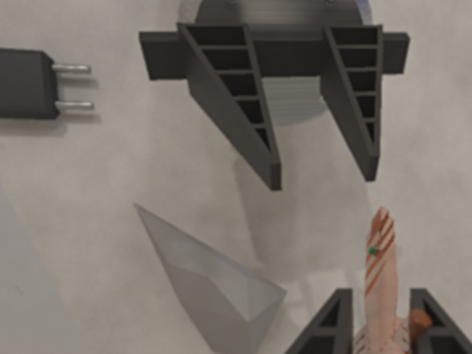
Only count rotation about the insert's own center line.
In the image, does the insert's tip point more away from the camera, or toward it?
Away
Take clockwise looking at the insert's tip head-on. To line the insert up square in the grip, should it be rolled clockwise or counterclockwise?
Clockwise
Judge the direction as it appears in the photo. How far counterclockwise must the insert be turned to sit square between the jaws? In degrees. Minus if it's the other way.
30
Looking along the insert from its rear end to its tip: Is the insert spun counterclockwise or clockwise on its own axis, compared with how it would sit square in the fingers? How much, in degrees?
Clockwise, 30 degrees
